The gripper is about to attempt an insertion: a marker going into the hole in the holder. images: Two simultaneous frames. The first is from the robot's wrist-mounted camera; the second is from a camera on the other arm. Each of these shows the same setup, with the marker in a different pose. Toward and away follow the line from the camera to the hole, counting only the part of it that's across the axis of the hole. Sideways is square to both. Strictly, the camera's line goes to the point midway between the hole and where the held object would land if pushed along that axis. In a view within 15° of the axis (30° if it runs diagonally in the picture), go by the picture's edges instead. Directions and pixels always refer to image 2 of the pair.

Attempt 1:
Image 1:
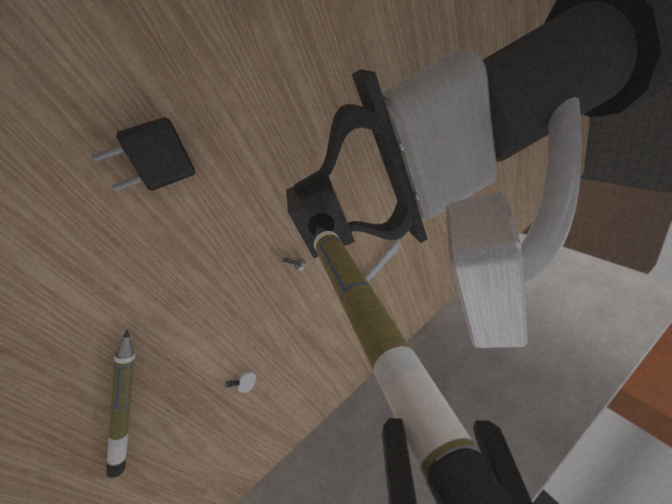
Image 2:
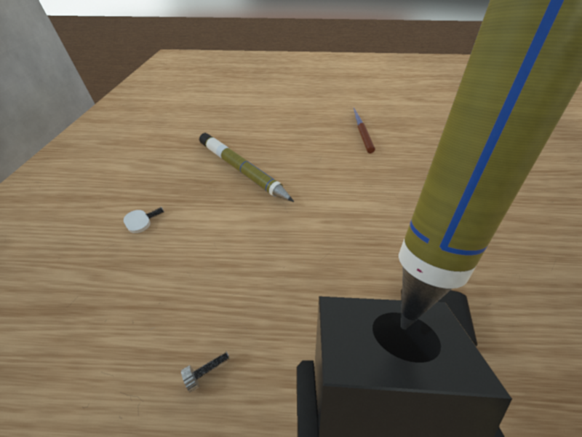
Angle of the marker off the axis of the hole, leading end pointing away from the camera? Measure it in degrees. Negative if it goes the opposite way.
6

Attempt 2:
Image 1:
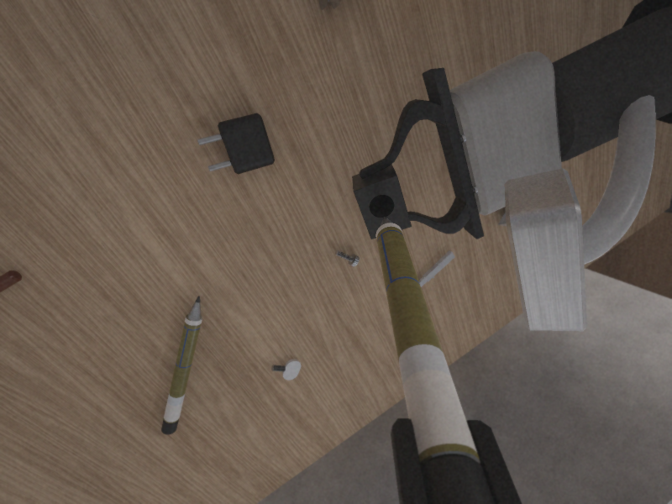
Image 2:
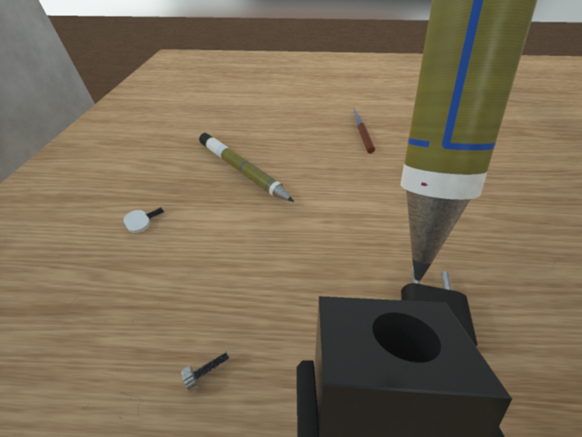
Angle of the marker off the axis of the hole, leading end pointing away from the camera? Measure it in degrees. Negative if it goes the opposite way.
0

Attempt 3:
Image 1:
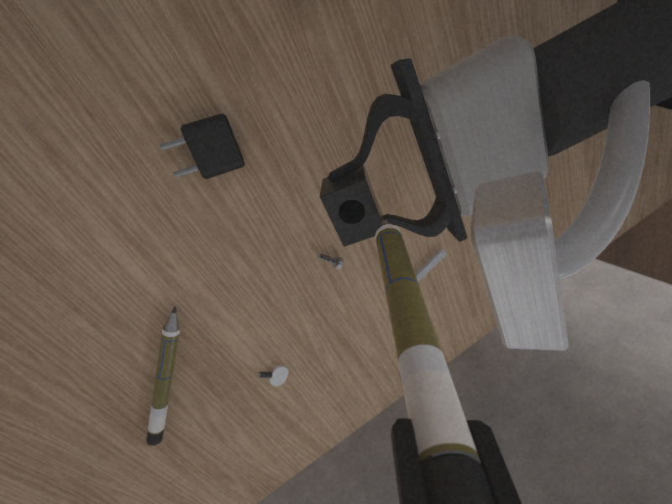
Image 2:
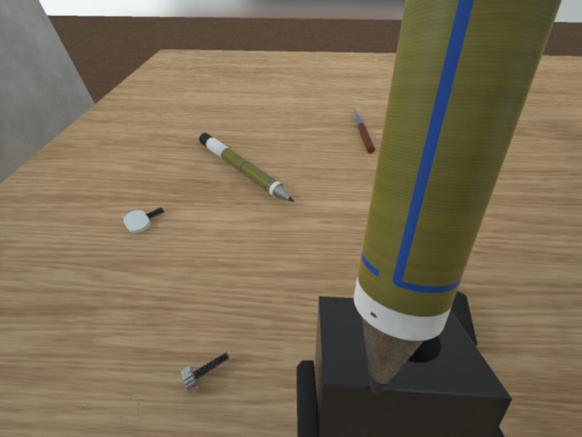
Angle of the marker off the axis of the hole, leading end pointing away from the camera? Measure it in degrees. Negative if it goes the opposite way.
0

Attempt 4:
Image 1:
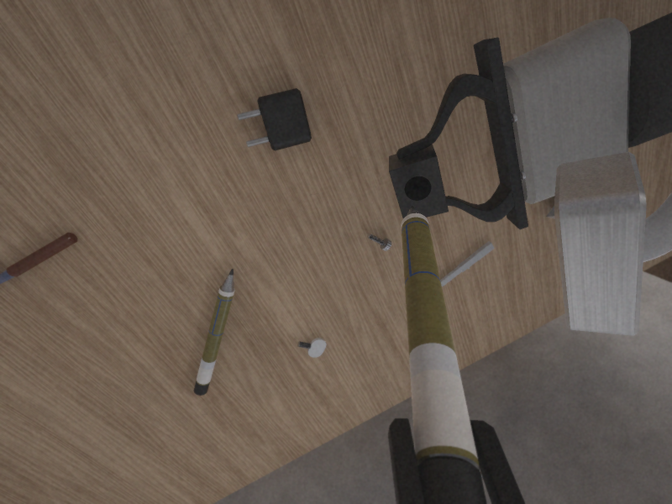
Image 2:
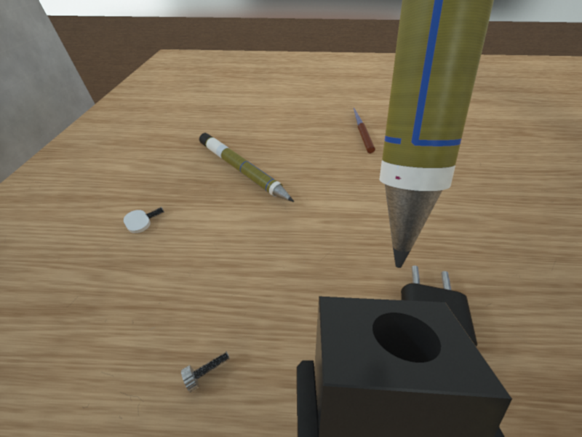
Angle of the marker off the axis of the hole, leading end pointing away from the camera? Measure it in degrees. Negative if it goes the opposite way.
0

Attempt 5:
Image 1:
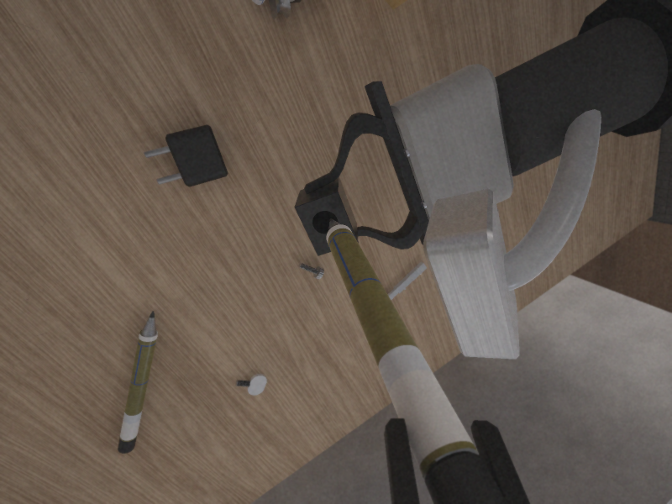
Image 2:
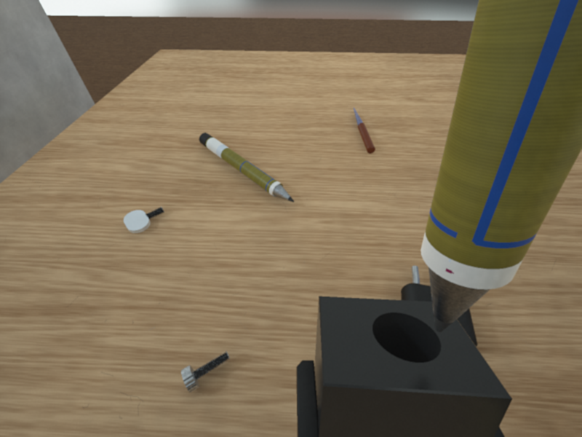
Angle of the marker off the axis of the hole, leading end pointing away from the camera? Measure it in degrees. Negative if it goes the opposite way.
14

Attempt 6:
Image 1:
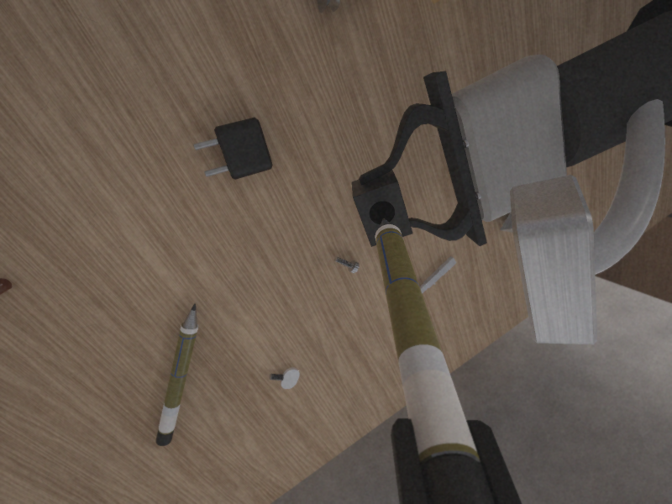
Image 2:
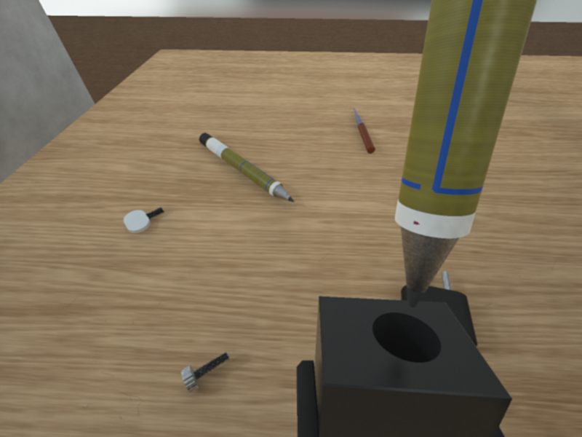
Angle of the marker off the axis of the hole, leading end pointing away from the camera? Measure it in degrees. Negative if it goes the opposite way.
0
